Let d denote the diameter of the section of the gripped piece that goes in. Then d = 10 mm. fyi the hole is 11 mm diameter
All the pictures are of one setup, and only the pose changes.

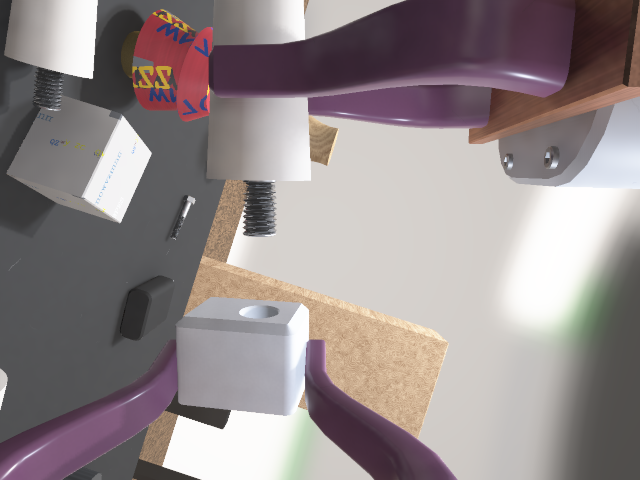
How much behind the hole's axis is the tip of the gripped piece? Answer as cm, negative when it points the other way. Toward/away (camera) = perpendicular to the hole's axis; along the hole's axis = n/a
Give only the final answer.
0.0
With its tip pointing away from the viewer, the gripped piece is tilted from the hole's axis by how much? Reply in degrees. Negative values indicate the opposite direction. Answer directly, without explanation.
0
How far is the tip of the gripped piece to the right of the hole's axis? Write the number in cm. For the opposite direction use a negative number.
0.0
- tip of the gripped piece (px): [259, 234]
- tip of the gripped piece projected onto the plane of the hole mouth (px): [259, 311]

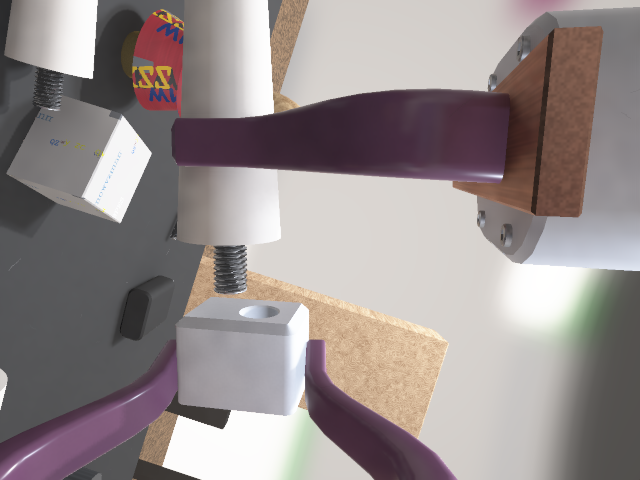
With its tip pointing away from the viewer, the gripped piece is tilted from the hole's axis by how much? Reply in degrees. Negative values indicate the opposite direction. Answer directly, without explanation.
0
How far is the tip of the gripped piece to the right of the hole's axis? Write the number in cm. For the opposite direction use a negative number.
-0.8
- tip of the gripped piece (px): [230, 290]
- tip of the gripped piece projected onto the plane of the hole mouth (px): [230, 311]

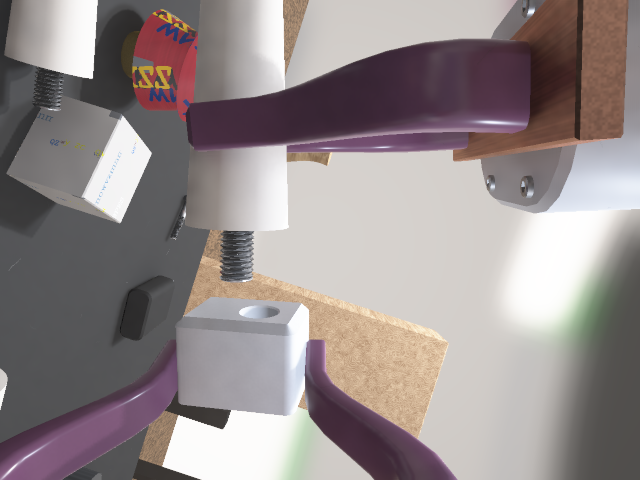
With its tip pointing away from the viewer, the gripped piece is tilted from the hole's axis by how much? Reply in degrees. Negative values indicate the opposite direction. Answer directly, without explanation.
-1
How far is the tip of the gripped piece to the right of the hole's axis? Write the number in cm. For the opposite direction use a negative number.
-0.7
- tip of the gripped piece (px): [236, 278]
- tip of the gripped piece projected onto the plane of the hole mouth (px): [236, 311]

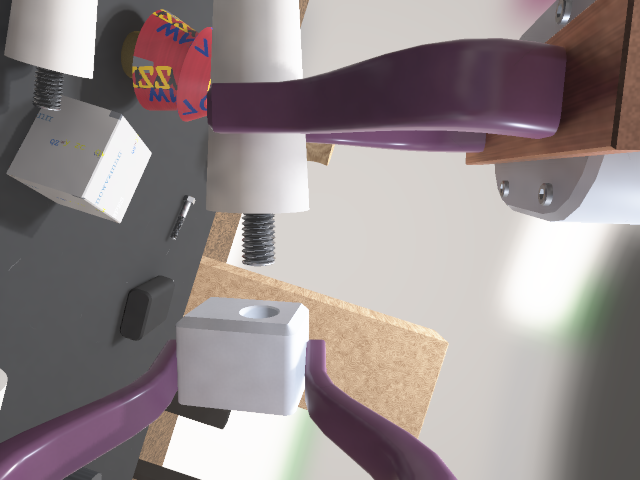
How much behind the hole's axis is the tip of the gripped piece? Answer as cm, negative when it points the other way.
0.0
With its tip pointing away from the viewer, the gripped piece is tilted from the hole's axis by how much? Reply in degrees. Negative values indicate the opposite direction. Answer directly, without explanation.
0
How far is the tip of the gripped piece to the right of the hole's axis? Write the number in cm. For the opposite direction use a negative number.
0.0
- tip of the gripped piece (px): [258, 262]
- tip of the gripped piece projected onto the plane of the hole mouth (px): [258, 311]

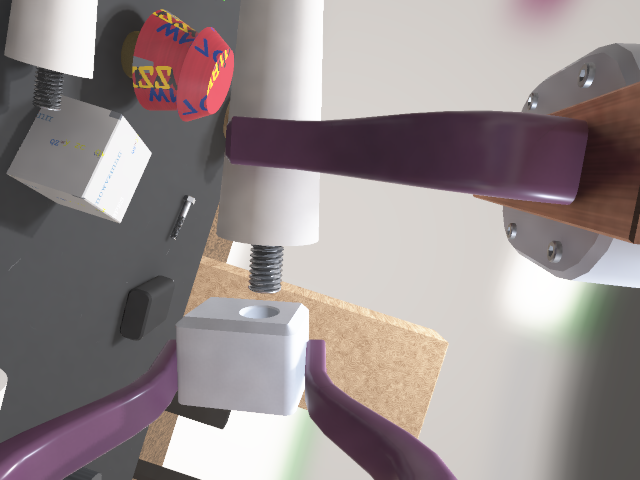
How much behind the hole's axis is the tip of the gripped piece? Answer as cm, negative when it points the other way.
0.0
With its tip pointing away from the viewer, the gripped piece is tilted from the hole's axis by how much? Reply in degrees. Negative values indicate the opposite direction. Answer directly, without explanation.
1
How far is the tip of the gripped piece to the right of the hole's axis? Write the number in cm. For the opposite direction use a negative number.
0.1
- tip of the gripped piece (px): [264, 288]
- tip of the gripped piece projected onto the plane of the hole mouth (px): [264, 311]

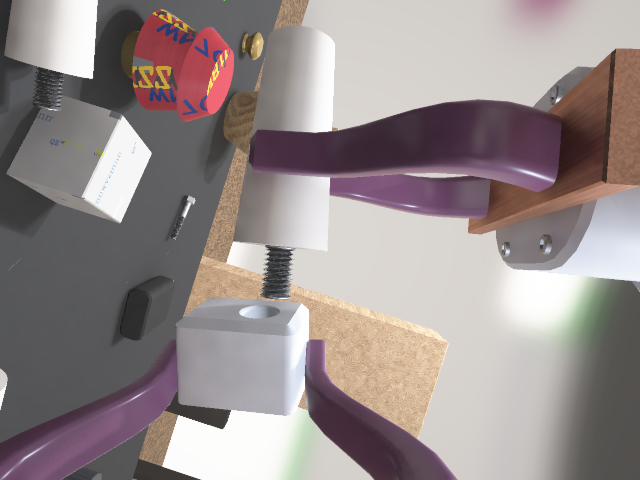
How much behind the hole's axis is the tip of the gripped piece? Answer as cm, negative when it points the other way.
0.5
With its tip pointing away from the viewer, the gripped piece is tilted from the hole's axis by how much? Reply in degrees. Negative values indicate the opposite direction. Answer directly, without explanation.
-11
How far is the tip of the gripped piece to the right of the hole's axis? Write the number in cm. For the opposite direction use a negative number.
0.5
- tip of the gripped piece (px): [275, 297]
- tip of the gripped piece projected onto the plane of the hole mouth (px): [275, 306]

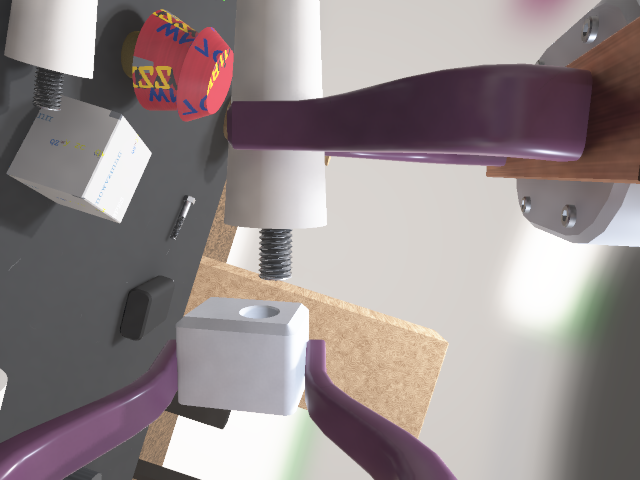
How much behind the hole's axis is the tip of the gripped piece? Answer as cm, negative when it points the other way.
-0.1
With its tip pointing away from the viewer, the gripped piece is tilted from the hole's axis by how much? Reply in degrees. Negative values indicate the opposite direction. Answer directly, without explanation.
-1
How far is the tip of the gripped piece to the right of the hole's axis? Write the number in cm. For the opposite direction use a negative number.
0.5
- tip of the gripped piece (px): [275, 277]
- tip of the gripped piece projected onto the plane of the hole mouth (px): [275, 312]

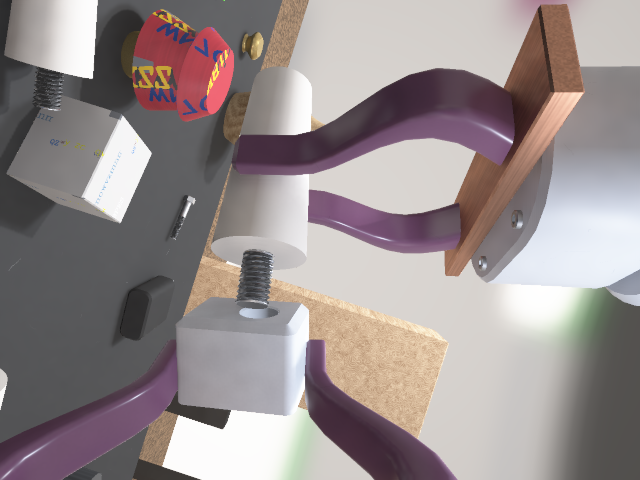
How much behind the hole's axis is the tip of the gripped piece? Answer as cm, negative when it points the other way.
-0.2
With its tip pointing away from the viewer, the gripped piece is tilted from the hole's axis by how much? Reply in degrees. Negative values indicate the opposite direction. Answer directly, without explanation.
-31
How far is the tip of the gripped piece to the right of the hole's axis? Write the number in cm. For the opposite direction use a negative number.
-0.2
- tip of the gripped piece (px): [251, 305]
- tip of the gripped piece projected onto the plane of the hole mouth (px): [251, 313]
